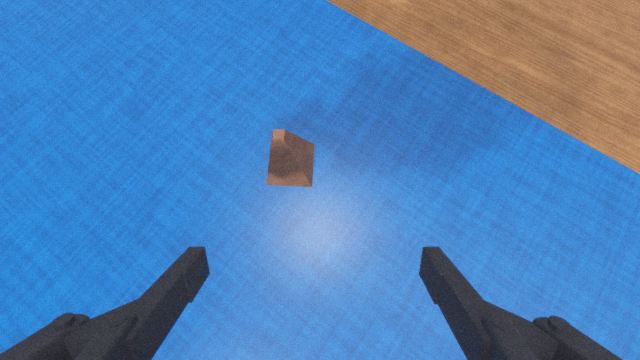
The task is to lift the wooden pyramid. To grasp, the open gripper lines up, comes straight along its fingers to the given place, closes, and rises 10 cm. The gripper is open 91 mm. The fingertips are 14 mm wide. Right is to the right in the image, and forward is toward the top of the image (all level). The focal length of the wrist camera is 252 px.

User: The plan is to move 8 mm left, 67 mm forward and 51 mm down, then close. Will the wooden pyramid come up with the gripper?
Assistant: Yes

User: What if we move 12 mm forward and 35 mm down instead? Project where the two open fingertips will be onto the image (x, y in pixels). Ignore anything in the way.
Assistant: (237, 236) and (395, 236)

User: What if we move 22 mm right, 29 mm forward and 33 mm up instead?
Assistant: (237, 174) and (515, 172)
